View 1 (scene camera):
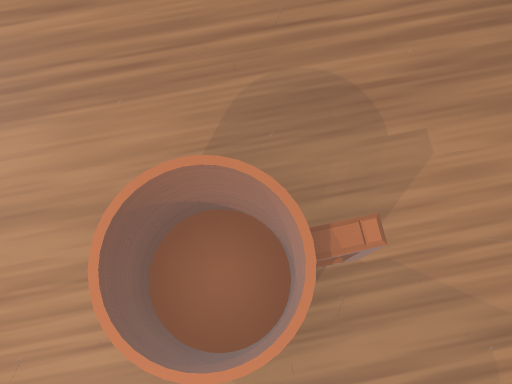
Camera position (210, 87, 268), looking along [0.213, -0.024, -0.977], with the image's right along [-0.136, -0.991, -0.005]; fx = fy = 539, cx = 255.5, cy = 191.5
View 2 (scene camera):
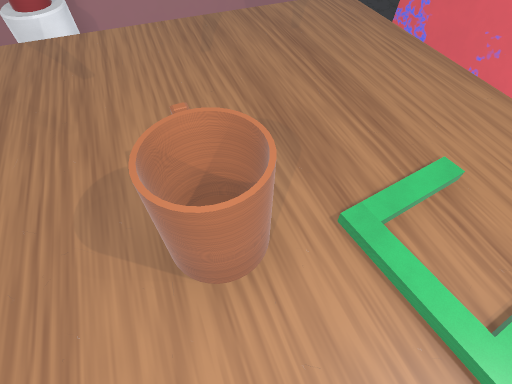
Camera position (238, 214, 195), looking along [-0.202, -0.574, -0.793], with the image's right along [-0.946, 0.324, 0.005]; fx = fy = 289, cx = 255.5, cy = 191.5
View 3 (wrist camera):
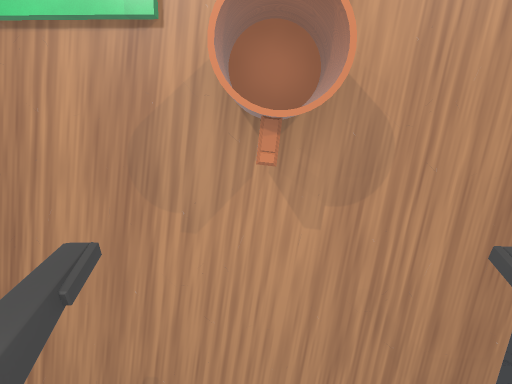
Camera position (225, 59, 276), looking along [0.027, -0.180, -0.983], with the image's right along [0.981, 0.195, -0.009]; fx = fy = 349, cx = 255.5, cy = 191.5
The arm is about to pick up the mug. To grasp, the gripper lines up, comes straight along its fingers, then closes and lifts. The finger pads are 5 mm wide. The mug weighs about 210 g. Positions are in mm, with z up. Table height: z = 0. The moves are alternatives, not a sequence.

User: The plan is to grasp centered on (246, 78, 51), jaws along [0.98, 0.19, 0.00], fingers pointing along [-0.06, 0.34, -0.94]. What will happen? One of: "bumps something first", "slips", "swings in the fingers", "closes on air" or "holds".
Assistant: holds

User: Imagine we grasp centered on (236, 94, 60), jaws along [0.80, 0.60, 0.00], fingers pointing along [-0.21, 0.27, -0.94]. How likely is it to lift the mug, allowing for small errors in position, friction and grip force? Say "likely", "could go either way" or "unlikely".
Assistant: likely

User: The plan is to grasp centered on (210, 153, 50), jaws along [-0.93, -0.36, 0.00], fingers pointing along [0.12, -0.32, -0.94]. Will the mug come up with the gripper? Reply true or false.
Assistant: false

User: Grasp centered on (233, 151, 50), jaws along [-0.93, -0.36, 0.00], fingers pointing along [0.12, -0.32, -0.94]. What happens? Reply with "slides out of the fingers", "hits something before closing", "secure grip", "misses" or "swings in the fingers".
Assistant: misses

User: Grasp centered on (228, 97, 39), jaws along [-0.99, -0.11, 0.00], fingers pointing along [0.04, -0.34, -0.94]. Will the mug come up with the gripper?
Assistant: Yes

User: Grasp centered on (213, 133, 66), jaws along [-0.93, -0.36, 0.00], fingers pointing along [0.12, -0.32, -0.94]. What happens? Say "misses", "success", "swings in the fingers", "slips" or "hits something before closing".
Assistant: slips

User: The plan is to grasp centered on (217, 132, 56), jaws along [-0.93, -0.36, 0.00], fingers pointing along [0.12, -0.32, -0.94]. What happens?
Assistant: A finger catches its edge, and pushes it aside.

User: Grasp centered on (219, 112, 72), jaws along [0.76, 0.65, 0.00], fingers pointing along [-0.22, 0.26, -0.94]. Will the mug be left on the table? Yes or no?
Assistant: No
